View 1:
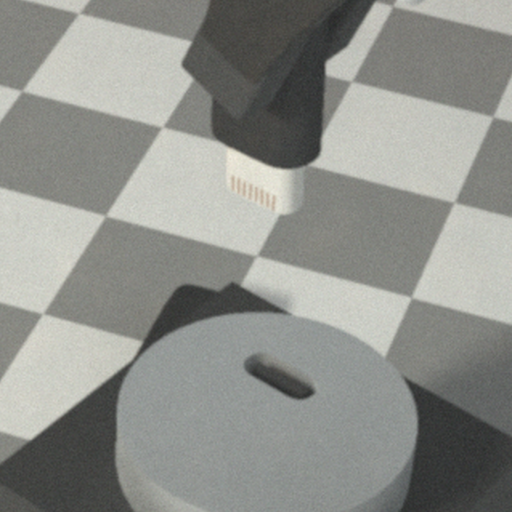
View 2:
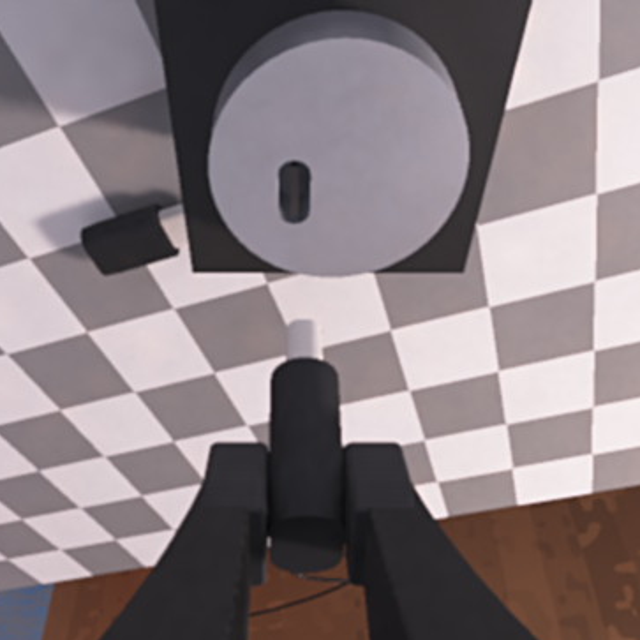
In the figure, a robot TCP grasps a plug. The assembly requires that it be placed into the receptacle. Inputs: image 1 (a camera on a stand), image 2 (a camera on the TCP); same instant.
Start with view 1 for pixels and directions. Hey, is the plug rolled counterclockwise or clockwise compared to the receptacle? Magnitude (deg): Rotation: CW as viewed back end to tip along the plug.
0°
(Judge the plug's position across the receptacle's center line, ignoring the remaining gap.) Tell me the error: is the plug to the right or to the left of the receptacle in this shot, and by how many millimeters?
To the left, 6 millimeters
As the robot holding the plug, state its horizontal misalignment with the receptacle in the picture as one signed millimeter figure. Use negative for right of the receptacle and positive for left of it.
+6 mm
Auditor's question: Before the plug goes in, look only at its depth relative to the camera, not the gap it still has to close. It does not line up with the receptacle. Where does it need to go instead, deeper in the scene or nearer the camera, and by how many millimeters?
Nearer the camera, 2 mm
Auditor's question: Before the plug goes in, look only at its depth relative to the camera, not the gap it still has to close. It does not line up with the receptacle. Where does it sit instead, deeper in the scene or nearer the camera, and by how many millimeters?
Deeper in the scene, 2 mm
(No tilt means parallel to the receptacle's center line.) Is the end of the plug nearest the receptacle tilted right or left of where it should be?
right
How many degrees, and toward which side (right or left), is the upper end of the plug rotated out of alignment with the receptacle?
2° to the left
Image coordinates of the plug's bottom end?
(264, 194)
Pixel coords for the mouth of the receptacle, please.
(280, 375)
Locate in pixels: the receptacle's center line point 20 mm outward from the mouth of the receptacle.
(287, 300)
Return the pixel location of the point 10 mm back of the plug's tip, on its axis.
(265, 150)
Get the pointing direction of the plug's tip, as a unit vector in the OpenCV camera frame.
[-0.04, 0.74, 0.67]
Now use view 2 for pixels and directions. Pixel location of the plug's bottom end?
(303, 345)
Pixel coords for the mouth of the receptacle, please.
(294, 193)
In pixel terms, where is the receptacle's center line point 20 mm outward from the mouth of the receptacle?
(294, 246)
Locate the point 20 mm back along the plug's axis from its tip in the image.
(304, 428)
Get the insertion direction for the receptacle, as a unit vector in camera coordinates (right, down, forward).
[0.00, -0.78, 0.62]
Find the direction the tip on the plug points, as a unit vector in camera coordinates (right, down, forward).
[0.00, -0.81, 0.59]
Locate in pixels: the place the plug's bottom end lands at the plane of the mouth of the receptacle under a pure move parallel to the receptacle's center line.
(300, 216)
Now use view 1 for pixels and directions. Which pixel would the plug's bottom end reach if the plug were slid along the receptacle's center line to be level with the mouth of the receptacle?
(251, 366)
